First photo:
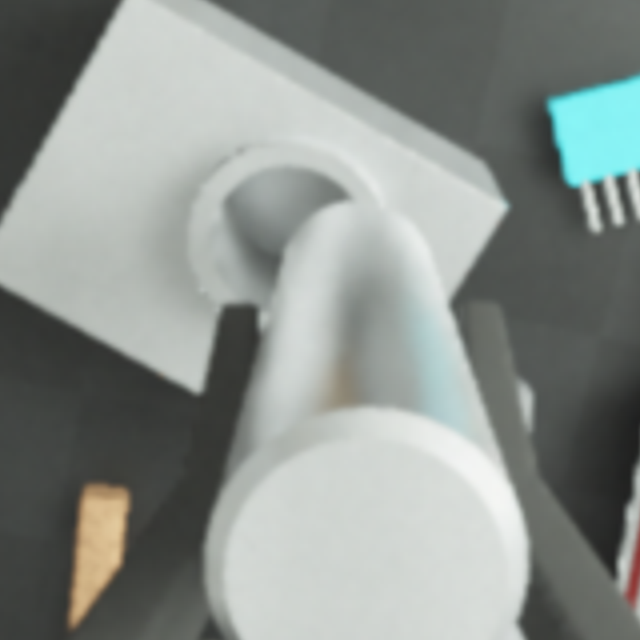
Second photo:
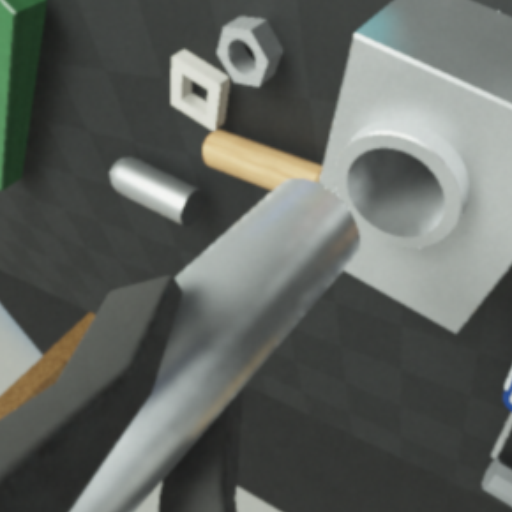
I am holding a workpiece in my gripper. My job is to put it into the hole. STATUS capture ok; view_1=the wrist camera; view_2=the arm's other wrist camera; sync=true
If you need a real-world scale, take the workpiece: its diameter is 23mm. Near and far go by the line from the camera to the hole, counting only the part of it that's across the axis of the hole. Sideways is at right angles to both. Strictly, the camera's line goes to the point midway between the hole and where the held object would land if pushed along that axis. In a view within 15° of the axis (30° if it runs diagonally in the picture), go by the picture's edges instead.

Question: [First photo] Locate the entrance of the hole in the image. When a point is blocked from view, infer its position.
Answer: (288, 241)

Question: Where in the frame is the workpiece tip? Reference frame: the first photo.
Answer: (356, 274)

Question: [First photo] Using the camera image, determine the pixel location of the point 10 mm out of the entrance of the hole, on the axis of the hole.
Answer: (285, 258)

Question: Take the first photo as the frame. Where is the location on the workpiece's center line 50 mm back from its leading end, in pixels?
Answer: (360, 375)

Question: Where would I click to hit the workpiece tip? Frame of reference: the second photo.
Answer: (319, 219)

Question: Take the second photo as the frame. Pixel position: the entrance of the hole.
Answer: (393, 195)

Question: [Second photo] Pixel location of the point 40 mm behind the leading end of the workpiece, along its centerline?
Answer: (197, 343)

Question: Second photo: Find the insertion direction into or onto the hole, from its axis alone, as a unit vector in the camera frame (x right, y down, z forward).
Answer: [0.51, -0.65, 0.56]

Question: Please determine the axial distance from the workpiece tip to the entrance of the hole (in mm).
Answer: 28 mm

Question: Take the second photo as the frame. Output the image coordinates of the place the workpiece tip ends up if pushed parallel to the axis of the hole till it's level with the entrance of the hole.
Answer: (374, 154)

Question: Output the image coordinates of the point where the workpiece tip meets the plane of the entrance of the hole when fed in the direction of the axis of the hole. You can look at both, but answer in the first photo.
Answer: (357, 226)

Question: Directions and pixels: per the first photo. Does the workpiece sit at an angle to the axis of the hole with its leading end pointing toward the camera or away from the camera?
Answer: Away

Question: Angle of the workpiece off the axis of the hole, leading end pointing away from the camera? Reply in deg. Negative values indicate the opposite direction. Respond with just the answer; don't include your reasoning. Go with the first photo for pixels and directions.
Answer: 5

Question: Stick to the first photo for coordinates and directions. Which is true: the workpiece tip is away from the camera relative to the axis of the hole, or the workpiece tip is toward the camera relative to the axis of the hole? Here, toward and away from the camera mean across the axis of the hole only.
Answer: Toward

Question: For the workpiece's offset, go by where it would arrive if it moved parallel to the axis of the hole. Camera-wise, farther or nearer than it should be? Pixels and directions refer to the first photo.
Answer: Nearer

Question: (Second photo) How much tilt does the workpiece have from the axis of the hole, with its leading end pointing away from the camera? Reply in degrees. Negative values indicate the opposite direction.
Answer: -3
